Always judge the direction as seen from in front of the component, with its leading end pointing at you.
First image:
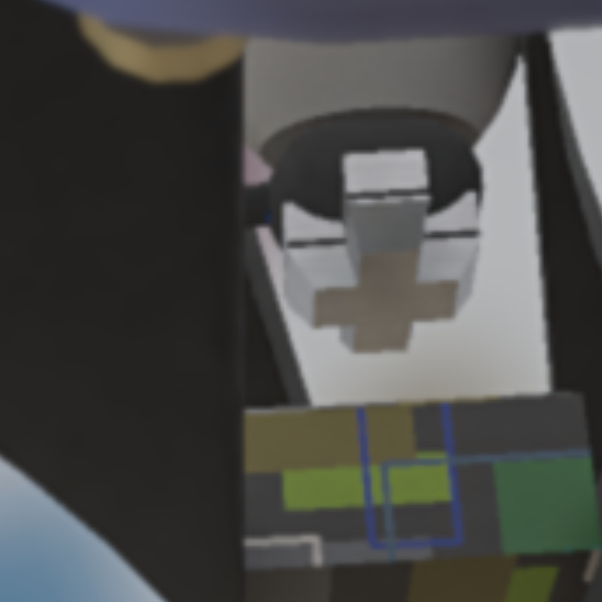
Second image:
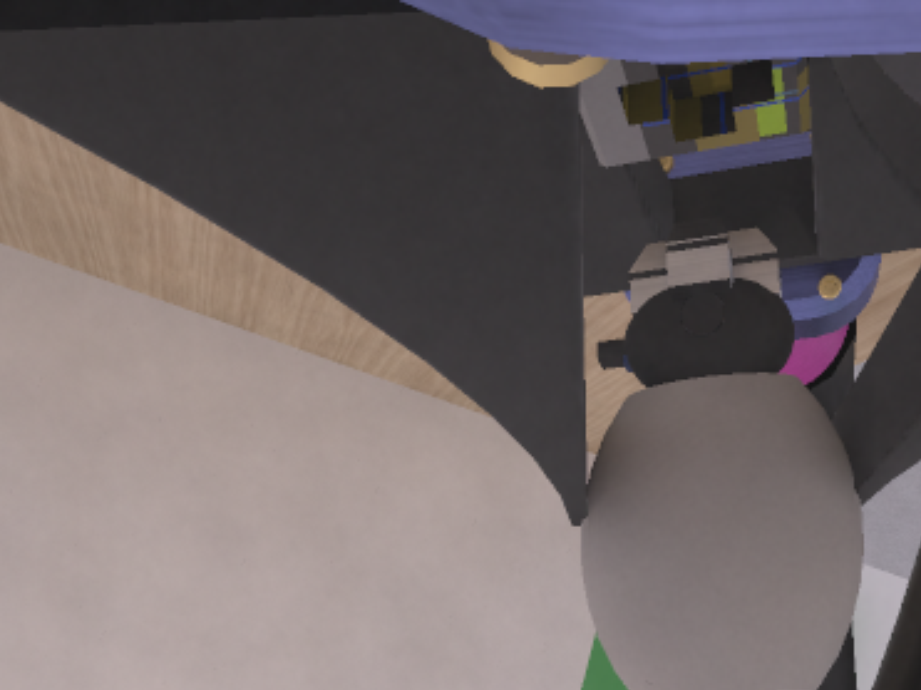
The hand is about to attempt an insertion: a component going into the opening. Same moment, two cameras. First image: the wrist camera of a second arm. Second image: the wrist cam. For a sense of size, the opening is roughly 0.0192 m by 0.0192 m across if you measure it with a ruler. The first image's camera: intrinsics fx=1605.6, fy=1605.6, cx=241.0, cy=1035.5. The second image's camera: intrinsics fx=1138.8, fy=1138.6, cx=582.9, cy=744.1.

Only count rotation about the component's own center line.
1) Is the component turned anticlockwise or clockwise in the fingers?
clockwise
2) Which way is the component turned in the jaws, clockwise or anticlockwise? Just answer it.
clockwise
